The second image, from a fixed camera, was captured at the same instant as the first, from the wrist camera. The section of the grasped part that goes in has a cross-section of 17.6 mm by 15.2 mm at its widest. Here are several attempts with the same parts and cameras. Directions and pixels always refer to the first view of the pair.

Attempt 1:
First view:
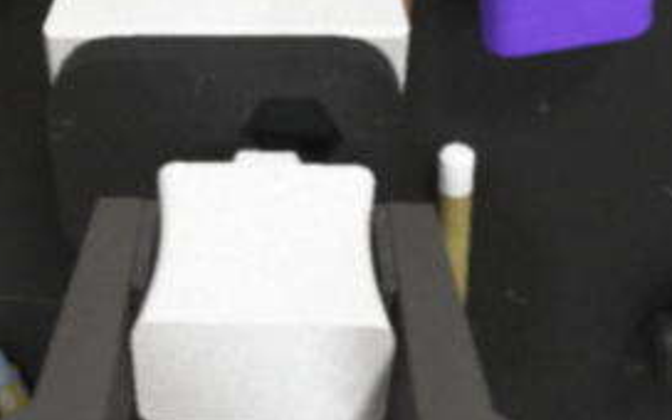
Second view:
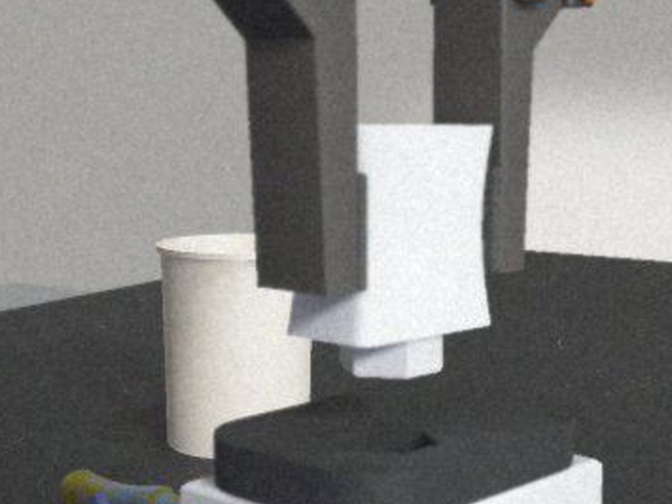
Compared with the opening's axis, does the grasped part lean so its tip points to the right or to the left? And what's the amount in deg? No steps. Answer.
Right, 1°
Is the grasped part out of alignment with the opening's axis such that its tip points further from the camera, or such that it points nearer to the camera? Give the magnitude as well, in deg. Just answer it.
Nearer, 1°
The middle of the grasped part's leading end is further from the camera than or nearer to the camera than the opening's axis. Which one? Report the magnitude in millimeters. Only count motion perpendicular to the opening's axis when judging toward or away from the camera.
Further, 2.8 mm

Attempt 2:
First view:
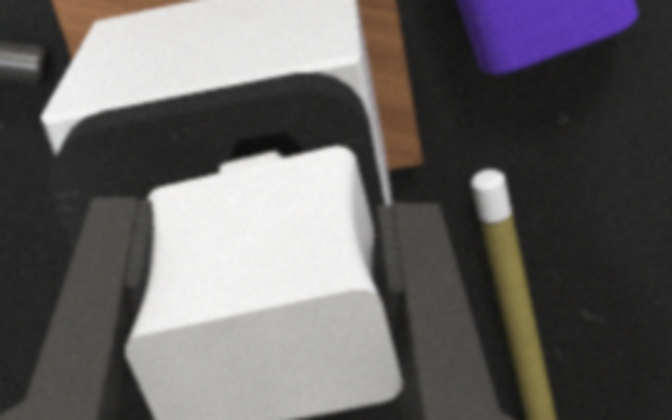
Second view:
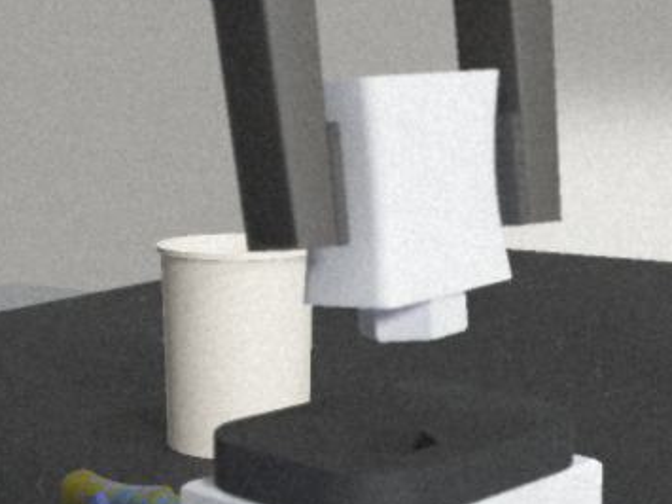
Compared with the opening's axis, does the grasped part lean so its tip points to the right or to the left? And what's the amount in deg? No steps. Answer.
Left, 4°
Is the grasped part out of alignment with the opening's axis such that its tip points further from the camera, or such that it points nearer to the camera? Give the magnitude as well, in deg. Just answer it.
Nearer, 4°
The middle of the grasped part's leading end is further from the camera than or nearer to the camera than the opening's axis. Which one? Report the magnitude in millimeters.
Nearer, 6.2 mm

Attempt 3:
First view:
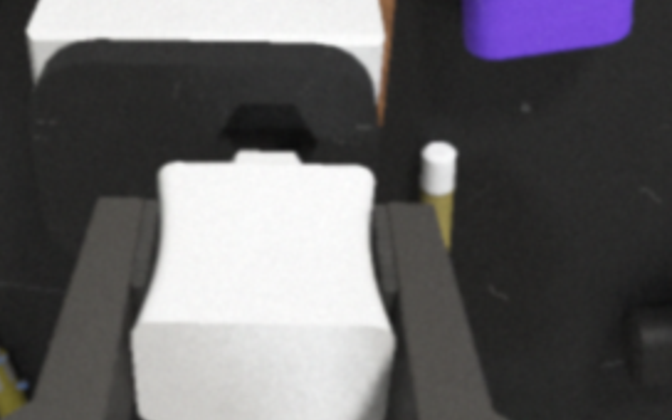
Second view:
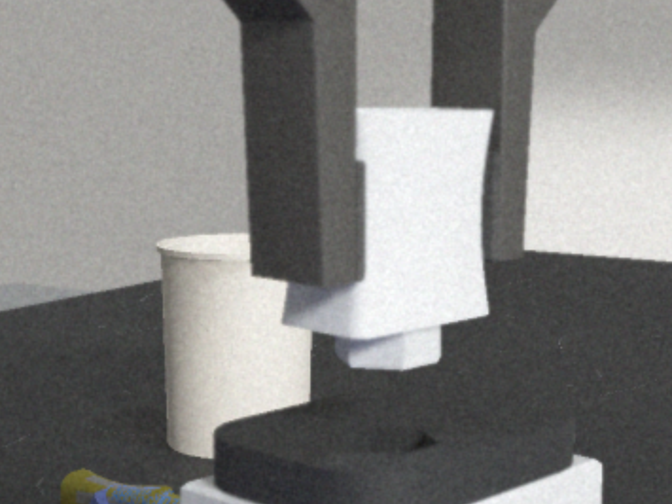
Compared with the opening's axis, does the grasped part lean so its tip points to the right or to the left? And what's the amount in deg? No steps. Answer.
0°
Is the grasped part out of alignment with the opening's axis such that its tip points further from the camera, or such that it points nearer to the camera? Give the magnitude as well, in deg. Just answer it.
0°
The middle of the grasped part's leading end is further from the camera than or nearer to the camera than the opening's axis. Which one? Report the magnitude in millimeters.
0.0 mm

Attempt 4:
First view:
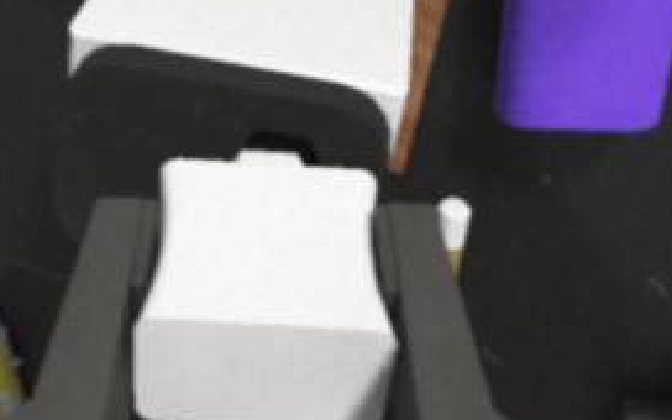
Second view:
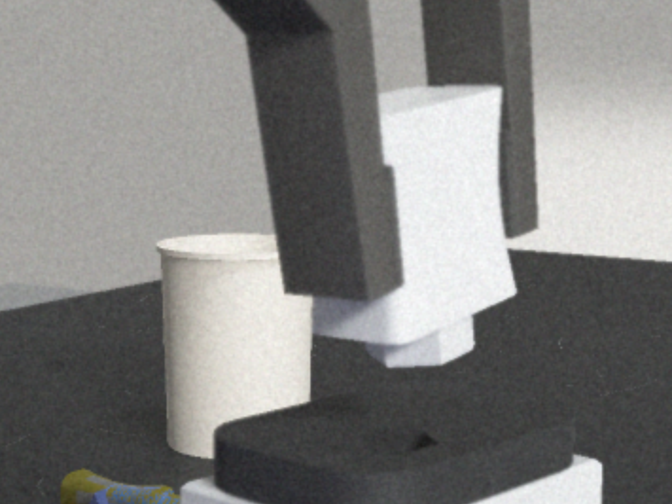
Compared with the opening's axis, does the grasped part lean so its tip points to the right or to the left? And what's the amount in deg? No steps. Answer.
Left, 8°
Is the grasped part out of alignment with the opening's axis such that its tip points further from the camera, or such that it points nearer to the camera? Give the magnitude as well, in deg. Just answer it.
0°
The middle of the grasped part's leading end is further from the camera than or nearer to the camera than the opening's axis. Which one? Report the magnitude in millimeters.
Nearer, 6.5 mm
